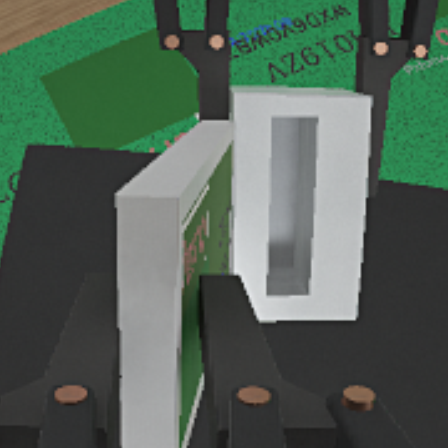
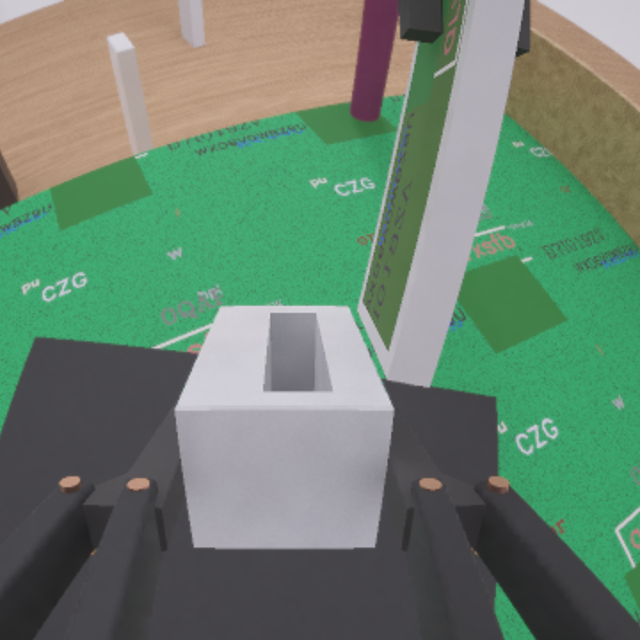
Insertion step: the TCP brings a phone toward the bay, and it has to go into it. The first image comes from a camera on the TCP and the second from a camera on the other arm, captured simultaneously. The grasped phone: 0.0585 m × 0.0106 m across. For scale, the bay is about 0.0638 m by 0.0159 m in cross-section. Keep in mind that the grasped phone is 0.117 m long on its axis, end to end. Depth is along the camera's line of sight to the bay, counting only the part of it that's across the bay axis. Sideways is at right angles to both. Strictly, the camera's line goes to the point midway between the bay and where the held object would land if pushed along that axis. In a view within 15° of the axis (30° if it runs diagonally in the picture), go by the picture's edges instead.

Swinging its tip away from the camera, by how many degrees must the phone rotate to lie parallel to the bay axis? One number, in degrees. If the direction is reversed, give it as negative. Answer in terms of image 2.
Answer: +1.3

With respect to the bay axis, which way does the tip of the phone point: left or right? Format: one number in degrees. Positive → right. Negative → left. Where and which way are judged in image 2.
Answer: -9.9

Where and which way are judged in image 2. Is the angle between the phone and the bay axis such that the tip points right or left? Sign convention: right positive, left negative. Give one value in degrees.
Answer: -9.9

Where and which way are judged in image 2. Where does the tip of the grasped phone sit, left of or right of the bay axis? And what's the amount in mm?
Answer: Right, 26 mm

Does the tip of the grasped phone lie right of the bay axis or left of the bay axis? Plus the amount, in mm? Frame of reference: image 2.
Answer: Right, 26 mm
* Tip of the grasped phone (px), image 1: [216, 206]
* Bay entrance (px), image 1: [292, 208]
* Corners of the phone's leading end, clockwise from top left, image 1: [202, 119], [234, 120], [228, 288], [198, 286]
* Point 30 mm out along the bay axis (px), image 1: [309, 232]
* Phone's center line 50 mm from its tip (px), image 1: [197, 248]
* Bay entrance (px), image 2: [295, 343]
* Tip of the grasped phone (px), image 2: [386, 342]
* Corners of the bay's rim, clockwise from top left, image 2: [270, 312], [316, 312], [333, 391], [262, 391]
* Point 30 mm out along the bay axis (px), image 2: [296, 239]
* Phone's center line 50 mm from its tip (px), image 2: [429, 171]
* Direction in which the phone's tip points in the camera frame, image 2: [-0.17, 0.86, 0.49]
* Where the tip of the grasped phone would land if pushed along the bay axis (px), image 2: [386, 346]
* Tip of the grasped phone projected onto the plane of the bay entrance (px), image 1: [216, 205]

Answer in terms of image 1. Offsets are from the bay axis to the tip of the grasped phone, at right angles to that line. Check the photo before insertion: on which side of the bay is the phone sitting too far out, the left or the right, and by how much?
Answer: The left, 22 mm

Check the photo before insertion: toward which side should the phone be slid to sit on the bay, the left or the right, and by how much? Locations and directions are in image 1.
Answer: The right, 22 mm
